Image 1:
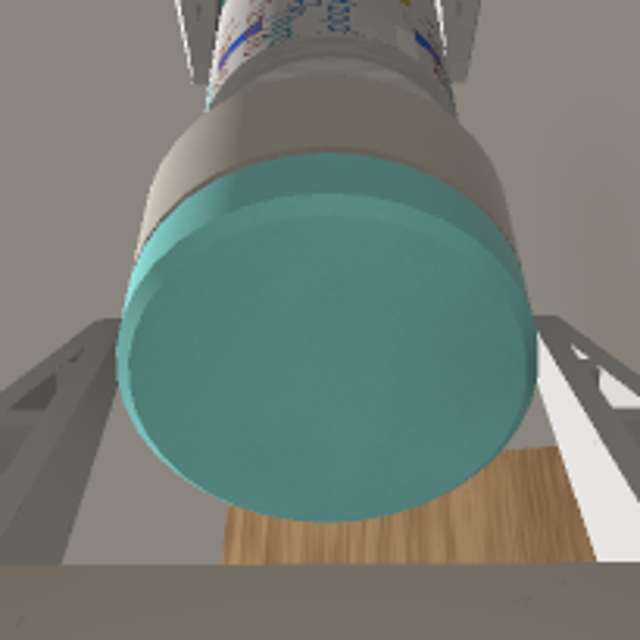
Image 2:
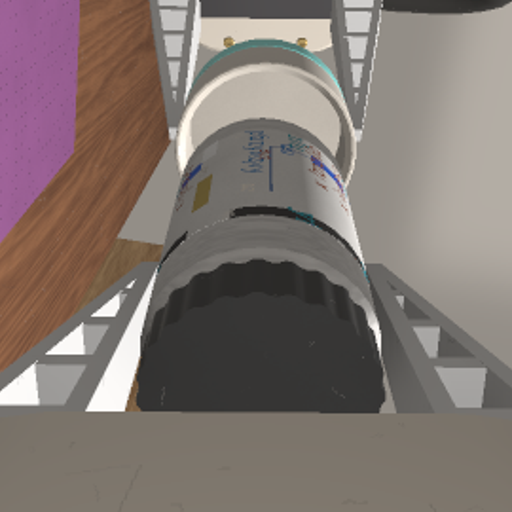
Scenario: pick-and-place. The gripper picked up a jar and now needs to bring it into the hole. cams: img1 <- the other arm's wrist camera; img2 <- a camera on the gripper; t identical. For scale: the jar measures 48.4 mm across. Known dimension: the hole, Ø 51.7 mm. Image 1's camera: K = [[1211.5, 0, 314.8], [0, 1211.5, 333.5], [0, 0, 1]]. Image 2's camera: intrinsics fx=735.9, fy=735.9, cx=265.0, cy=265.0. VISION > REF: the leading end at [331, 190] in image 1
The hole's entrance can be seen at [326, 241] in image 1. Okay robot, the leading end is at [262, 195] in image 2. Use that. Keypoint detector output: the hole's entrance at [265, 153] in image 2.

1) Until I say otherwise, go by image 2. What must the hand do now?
Shift the jar 0.0044 m towards the camera. Then guide it straight in.
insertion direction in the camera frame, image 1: [0.00, 0.61, -0.79]
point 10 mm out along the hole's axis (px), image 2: [265, 164]
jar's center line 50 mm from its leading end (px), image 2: [261, 279]
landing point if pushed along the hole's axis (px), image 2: [262, 166]
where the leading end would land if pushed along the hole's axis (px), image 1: [332, 264]
